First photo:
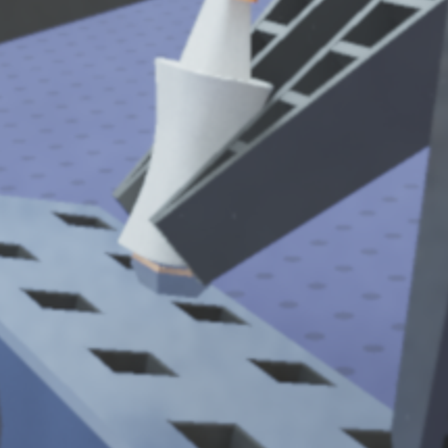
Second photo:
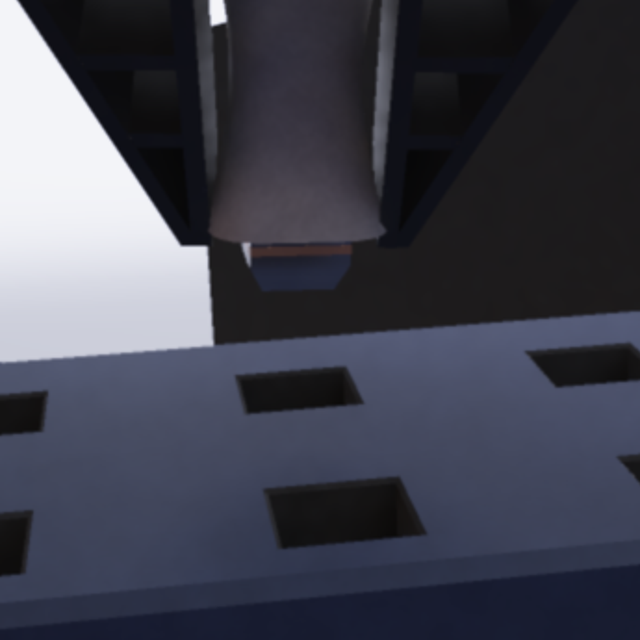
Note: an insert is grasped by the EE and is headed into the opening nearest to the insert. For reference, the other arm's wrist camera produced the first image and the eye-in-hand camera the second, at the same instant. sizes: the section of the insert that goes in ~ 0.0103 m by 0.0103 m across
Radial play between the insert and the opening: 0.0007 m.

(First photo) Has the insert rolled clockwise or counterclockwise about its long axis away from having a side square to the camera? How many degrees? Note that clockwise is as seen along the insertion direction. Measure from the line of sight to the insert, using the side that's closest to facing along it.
counterclockwise, 28 degrees
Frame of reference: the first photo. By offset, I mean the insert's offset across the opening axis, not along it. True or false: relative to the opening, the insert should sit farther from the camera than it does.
False
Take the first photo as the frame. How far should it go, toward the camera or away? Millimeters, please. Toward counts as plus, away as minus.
+1 mm
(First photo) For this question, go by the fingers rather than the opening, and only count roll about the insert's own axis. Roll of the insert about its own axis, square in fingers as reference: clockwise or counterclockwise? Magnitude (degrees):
counterclockwise, 7 degrees
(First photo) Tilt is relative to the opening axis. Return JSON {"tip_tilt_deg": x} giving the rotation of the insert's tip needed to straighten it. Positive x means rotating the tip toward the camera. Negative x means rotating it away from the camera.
{"tip_tilt_deg": -3}
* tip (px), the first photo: [167, 290]
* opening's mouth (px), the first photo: [132, 362]
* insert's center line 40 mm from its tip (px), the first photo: [217, 54]
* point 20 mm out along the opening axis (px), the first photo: [156, 250]
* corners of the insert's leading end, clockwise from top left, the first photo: [139, 282], [177, 287], [196, 298], [157, 294]
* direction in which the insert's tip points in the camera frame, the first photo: [-0.21, 0.95, 0.24]
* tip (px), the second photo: [294, 279]
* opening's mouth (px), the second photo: [297, 389]
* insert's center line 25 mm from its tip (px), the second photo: [295, 43]
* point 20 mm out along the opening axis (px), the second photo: [289, 209]
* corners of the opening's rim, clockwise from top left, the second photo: [238, 376], [342, 367], [359, 403], [248, 412]
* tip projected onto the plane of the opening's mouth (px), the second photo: [299, 400]
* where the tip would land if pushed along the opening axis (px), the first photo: [151, 363]
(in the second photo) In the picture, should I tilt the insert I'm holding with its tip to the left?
No
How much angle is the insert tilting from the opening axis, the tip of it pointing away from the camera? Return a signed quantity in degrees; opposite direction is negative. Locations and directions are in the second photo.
+1
